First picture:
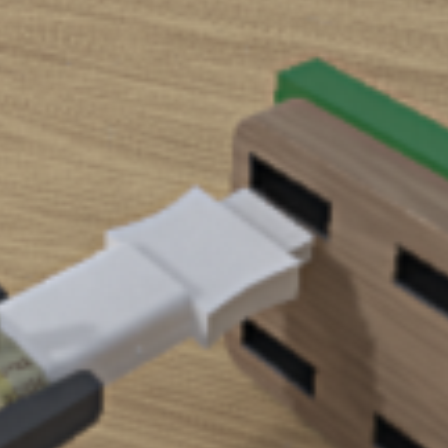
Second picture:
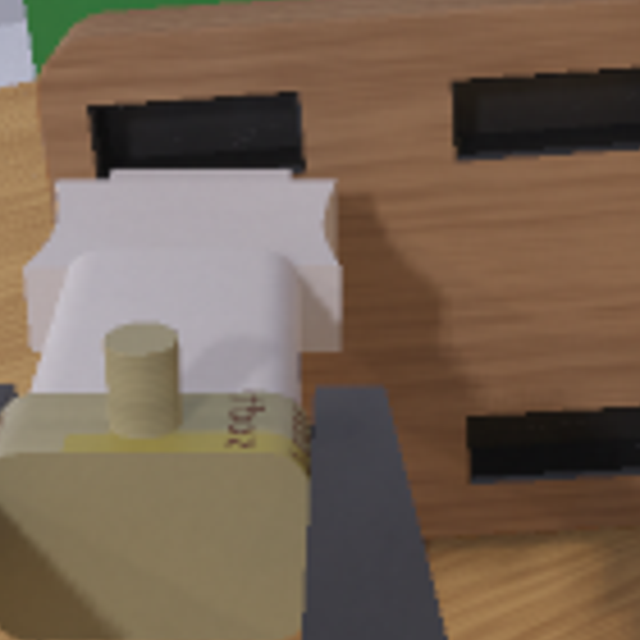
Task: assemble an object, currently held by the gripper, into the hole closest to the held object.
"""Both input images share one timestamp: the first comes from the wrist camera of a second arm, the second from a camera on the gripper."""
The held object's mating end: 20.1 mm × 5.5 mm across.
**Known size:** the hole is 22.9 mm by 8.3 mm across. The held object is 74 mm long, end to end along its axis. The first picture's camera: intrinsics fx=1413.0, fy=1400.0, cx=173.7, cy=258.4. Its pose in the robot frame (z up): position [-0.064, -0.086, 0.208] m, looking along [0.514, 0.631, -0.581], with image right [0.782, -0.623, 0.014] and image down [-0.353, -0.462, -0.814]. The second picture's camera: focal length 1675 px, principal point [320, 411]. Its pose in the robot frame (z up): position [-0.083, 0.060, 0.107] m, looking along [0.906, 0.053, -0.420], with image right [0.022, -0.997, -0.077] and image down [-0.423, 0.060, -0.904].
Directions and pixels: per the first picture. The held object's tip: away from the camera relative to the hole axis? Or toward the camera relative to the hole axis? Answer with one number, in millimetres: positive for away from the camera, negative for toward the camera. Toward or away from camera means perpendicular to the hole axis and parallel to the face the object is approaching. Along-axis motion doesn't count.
3.4

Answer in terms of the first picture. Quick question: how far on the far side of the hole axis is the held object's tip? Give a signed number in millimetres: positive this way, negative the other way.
3.4

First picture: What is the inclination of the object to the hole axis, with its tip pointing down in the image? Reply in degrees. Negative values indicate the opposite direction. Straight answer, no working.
-3.5

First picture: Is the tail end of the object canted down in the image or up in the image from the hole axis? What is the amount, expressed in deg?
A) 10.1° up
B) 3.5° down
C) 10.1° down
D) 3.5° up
B

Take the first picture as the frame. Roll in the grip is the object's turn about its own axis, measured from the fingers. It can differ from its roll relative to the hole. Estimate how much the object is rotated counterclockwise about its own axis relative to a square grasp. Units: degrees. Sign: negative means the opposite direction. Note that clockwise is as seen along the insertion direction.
0.0

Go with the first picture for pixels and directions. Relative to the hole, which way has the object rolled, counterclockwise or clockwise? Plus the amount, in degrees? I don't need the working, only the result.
Clockwise, 4.3°

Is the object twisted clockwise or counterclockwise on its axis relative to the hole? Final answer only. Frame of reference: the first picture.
Clockwise

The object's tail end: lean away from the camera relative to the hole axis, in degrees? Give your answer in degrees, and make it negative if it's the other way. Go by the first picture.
1.4

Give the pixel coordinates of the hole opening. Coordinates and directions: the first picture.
[288, 195]

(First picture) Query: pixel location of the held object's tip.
[278, 222]

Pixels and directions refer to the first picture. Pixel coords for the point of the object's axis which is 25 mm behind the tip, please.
[183, 274]

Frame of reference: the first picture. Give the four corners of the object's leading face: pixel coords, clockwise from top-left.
[247, 189], [313, 236], [311, 256], [245, 209]

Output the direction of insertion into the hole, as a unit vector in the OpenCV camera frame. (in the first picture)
[0.78, -0.35, 0.51]

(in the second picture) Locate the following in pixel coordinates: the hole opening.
[197, 139]

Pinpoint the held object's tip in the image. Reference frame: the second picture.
[202, 190]

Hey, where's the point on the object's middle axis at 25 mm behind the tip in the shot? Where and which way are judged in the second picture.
[188, 280]

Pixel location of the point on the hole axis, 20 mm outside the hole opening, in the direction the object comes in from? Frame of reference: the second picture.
[179, 193]

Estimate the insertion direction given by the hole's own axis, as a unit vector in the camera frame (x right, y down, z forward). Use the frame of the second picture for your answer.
[0.02, -0.42, 0.91]

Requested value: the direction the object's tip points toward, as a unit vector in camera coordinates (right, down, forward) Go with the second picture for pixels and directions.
[-0.01, -0.48, 0.88]

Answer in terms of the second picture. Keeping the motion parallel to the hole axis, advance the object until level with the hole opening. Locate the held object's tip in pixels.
[203, 184]

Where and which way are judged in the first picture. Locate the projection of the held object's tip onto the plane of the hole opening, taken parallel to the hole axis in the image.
[287, 218]
